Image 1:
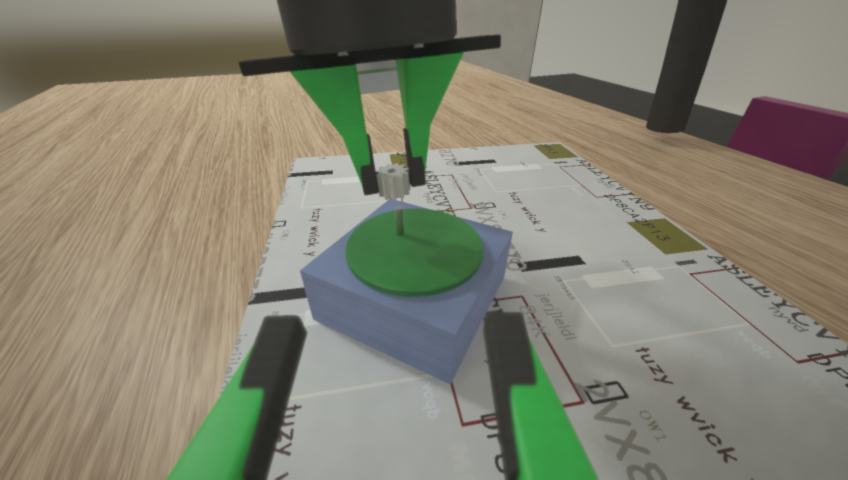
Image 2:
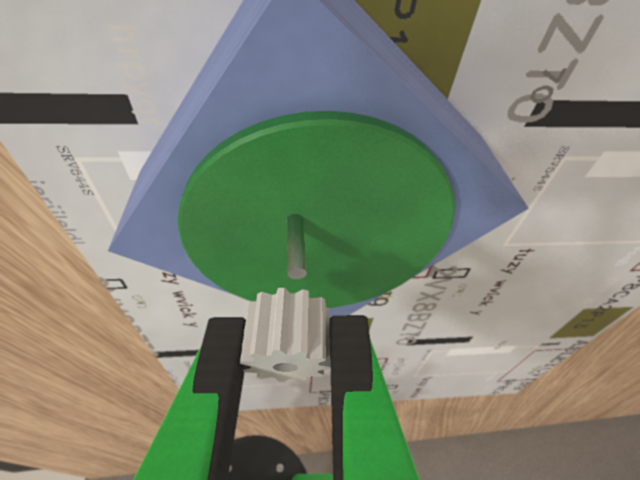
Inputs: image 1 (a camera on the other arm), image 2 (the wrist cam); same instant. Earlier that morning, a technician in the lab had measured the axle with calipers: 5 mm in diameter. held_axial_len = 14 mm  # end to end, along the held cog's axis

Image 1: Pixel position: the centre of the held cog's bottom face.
(394,192)

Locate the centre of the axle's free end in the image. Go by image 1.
(399,207)

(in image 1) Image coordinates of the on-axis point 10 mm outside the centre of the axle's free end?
(398,193)

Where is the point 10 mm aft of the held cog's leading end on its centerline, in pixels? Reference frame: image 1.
(392,177)

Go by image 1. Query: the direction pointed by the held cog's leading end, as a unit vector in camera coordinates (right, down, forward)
[0.06, 0.78, 0.62]

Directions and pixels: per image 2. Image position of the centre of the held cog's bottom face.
(288,309)

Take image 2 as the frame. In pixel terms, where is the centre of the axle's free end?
(297,273)

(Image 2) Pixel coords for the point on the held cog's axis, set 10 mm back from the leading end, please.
(286,348)

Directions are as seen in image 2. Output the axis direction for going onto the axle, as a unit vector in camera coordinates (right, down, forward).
[-0.07, -0.76, 0.65]

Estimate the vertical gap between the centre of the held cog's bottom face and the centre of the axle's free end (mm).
11 mm

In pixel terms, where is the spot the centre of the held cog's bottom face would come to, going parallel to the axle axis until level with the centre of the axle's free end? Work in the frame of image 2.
(288,272)

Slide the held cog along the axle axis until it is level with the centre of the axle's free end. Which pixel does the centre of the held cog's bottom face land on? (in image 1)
(395,207)

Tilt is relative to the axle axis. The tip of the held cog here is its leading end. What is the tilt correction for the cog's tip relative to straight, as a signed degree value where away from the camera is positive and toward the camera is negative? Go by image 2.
+2°

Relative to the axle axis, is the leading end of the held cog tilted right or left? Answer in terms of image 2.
Right

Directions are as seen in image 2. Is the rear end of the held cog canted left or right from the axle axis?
Left

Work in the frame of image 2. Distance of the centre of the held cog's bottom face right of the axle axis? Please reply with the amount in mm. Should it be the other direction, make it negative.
-2

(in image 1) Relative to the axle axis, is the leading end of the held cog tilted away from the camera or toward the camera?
Away
